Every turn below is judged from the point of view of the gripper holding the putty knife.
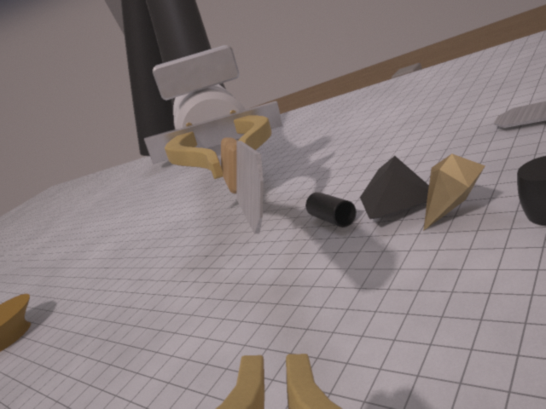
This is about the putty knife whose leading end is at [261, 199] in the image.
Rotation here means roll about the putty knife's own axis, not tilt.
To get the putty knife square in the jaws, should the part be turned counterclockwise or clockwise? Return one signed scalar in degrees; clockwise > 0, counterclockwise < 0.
17
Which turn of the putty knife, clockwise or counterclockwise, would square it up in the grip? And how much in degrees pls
17° clockwise
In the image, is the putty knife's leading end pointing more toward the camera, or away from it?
Toward
